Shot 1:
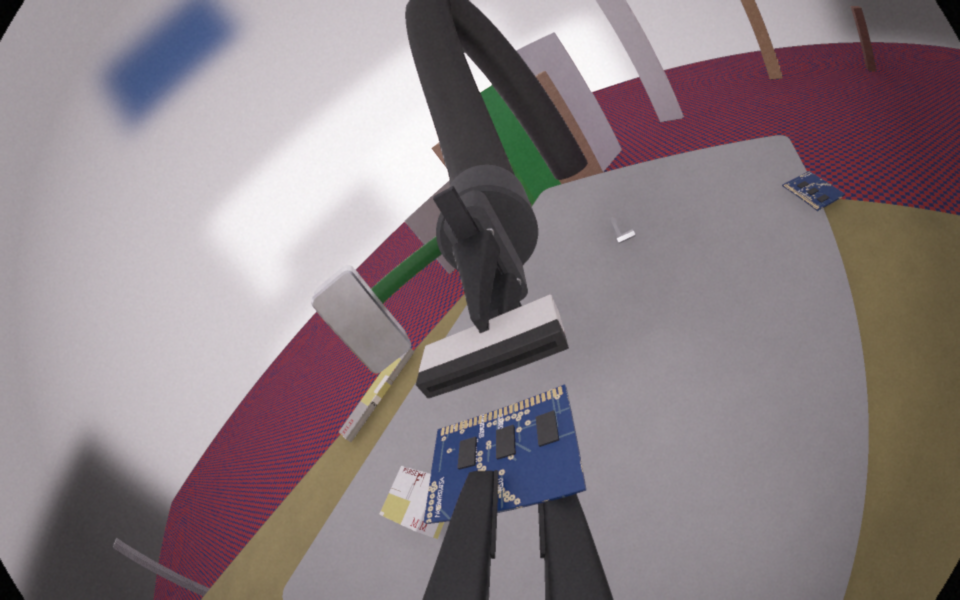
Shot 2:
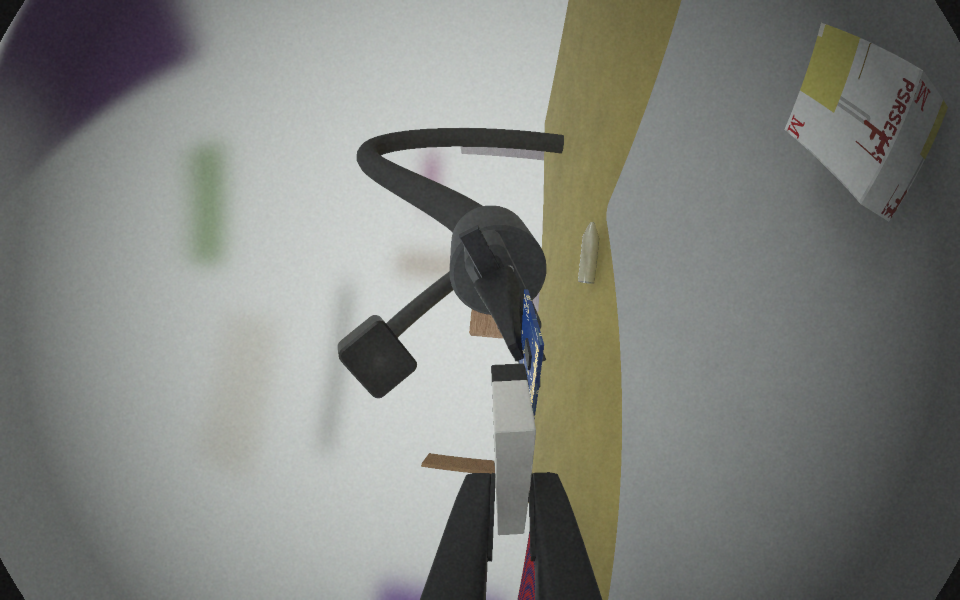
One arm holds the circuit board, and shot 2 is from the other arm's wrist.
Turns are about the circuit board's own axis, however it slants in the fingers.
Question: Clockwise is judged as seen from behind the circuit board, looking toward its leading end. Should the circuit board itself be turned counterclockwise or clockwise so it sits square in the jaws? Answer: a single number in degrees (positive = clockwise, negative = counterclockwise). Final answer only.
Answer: 26

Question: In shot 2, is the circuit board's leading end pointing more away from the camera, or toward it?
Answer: toward
